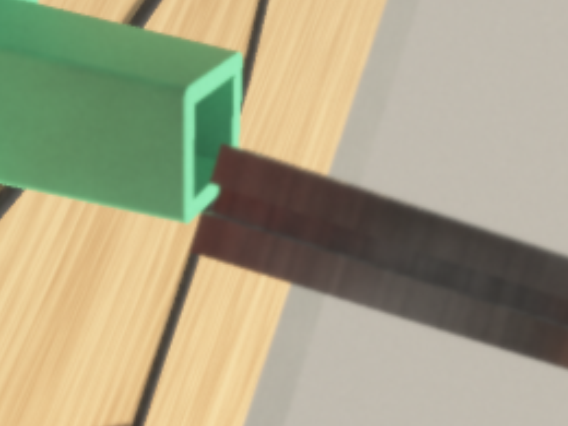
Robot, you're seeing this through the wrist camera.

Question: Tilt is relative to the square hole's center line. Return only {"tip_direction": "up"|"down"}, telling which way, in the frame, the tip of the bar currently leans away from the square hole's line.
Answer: {"tip_direction": "up"}
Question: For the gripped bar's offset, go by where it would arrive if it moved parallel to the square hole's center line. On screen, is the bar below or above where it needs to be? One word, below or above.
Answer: below
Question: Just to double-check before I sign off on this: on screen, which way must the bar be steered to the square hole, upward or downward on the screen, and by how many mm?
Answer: Upward, 6 mm
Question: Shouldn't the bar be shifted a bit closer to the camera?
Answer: No
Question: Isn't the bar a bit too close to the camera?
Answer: Yes
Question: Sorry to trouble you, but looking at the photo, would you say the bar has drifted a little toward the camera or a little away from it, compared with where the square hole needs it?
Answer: toward
